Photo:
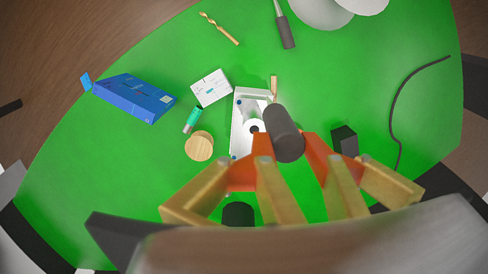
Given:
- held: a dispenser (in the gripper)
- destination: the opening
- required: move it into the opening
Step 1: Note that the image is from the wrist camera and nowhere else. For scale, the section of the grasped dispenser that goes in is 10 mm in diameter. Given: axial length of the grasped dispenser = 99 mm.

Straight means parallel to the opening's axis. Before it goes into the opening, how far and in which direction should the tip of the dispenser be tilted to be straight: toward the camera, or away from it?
2° away from the camera
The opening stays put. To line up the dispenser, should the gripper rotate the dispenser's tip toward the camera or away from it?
Rotate the tip 2° away from the camera.
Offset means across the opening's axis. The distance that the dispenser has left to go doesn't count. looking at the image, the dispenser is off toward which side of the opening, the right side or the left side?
the right side
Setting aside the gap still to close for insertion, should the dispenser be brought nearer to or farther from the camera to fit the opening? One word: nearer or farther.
farther
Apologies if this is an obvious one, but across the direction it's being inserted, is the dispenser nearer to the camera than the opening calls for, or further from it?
nearer
